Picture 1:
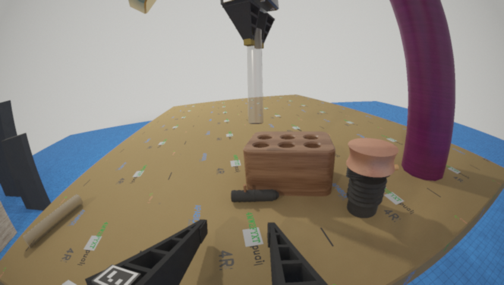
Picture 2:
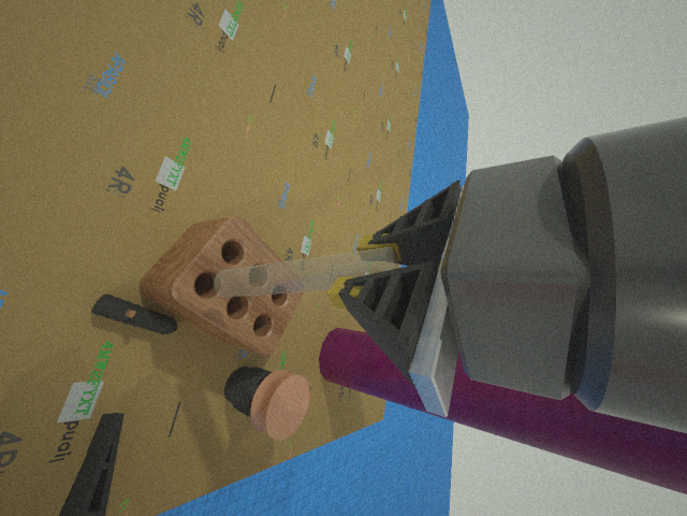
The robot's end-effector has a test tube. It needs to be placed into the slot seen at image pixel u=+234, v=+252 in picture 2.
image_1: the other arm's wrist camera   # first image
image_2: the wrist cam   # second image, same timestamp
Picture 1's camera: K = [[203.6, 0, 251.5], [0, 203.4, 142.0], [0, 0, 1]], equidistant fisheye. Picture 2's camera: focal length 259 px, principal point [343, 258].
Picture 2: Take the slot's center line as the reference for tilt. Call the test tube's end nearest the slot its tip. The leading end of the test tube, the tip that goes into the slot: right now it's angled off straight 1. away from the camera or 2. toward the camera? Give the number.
2
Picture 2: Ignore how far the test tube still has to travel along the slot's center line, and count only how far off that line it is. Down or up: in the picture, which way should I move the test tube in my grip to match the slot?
up
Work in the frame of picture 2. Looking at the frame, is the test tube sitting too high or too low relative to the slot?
Too low
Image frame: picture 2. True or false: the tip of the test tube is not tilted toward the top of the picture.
True
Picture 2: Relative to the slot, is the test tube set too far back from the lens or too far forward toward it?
Too far forward toward the lens, 22 mm.
